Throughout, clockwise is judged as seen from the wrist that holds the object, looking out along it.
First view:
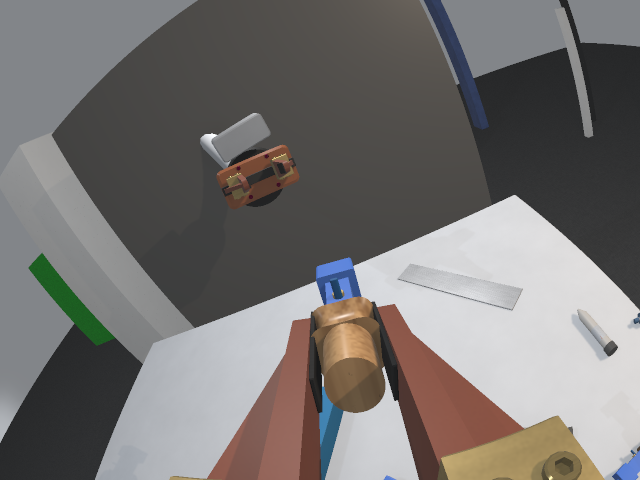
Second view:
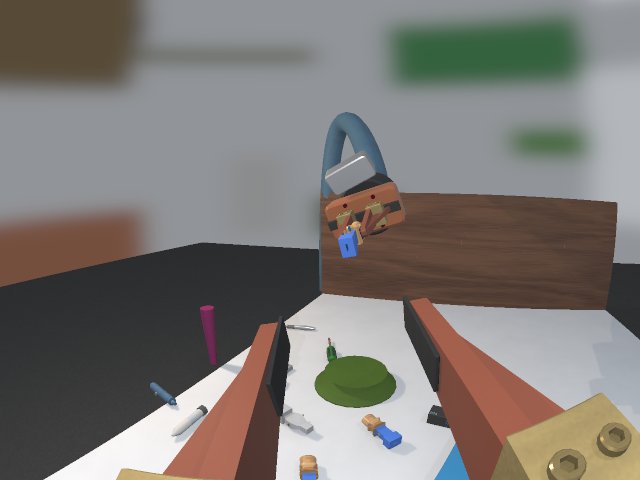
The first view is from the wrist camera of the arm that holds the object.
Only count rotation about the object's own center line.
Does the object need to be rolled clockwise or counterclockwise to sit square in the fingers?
clockwise
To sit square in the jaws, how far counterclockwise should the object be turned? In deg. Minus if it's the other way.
-7
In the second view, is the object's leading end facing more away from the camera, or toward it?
toward
